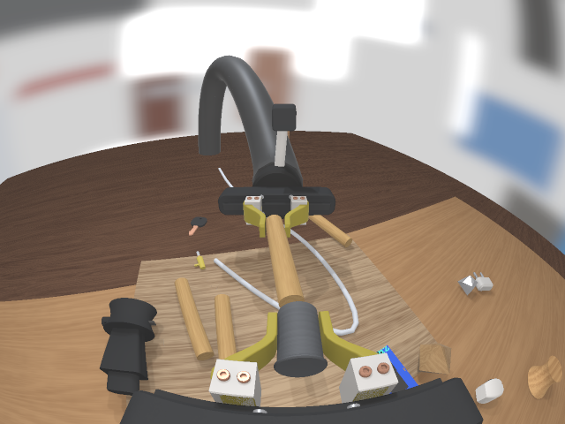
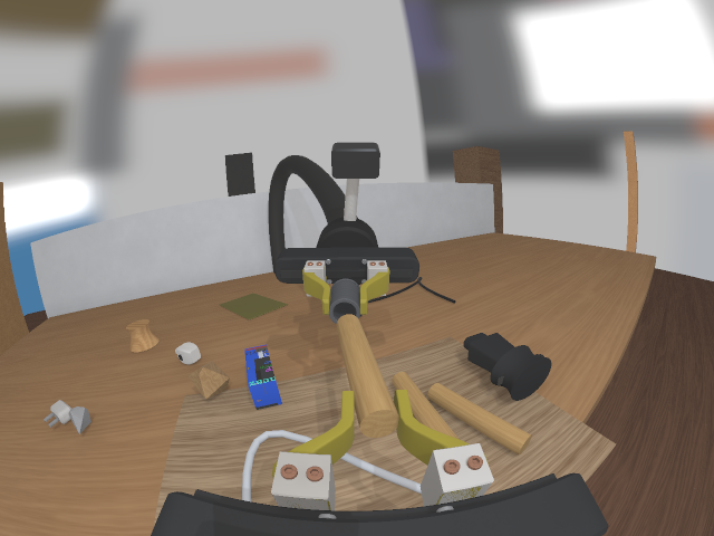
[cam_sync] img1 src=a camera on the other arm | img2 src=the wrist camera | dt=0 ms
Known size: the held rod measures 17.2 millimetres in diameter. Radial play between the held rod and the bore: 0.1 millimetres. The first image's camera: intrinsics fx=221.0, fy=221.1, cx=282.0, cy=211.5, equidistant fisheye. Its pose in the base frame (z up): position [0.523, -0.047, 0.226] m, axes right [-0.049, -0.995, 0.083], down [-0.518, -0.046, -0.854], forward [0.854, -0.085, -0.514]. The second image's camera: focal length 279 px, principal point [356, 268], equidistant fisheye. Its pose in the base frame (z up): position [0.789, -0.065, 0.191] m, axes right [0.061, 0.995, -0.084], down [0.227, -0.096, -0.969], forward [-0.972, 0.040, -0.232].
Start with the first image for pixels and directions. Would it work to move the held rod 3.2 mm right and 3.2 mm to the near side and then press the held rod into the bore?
No. Swing the held rod's tail end 8° right and 6° to the far side, pivoting on its tip. Then make that move, and slide it straight in.

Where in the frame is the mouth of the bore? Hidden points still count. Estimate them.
[297, 313]

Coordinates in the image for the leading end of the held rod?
[291, 302]

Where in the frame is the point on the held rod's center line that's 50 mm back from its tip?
[280, 253]

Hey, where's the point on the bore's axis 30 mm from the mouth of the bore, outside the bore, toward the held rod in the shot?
[295, 280]

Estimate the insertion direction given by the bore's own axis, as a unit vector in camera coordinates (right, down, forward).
[0.00, 0.42, -0.91]

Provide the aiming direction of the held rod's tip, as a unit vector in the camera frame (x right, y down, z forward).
[0.15, 0.50, -0.85]

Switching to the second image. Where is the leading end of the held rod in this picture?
[348, 325]

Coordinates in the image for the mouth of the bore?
[344, 313]

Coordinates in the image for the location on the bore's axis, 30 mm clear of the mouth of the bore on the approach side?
[343, 335]

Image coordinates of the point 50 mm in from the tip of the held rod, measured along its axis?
[360, 363]

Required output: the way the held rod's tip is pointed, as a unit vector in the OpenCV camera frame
[-0.16, -0.24, 0.96]

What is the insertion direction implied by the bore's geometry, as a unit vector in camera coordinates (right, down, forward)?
[-0.01, -0.33, 0.94]

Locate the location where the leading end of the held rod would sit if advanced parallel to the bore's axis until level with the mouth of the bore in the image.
[348, 317]

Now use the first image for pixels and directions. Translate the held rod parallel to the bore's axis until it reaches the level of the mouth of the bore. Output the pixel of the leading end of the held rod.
[292, 316]

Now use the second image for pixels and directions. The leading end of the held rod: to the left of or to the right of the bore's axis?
Right

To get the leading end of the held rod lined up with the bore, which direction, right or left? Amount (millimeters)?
Left, 3.2 mm
